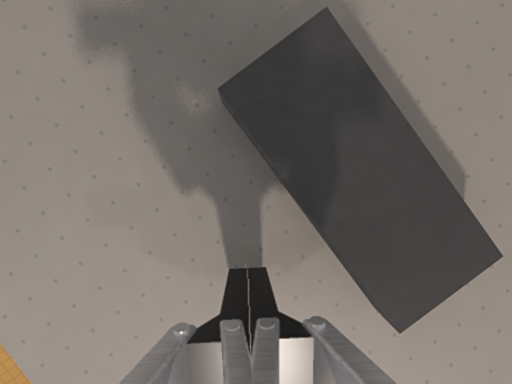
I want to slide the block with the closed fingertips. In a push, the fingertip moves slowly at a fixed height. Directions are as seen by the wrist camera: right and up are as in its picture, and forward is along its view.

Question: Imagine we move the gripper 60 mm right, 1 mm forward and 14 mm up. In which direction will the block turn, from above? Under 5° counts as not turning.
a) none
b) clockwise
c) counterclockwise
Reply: c
